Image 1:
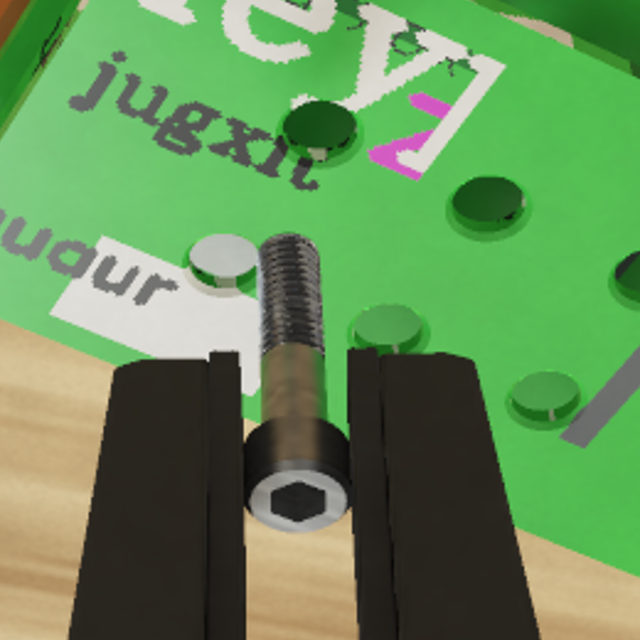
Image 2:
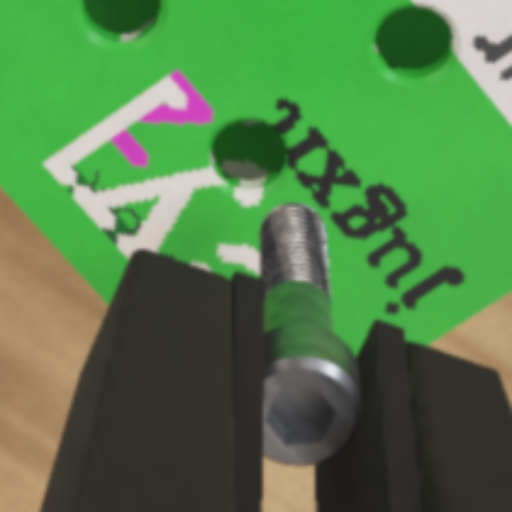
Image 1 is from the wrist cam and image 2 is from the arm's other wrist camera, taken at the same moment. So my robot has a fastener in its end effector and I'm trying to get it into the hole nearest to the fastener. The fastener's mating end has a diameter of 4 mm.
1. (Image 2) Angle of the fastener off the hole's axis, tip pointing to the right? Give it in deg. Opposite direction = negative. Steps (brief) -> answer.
Tip at [292, 231]
10 mm back along its center line: [296, 317]
If it were straight, that would be at [293, 326]
The difference has a component of 2.5 px to the right
At about 18.49 px/mm, that's 2.5 / 18.49 = 0.1 mm
Its back end leans asin(0.1 / 10) = 1° that way, so its tip points to the left
Answer: -1
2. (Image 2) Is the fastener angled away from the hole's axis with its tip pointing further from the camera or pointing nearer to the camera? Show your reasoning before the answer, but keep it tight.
If it were straight, the fastener would be seen about 30° from end-on
It's seen about 27° from end-on
Its back end leans 30 - 27 = 3° nearer to the camera, so its tip points further from the camera
Answer: Further
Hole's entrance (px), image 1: [320, 134]
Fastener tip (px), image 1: [288, 253]
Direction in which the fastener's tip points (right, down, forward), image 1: [0.02, -0.60, 0.80]
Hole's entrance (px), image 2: [248, 157]
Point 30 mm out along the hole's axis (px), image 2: [240, 448]
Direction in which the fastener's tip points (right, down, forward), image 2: [-0.03, -0.28, 0.96]
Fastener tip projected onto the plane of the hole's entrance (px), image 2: [291, 150]
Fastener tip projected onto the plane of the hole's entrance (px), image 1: [285, 153]
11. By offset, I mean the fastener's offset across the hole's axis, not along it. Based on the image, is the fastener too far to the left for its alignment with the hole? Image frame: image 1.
Yes
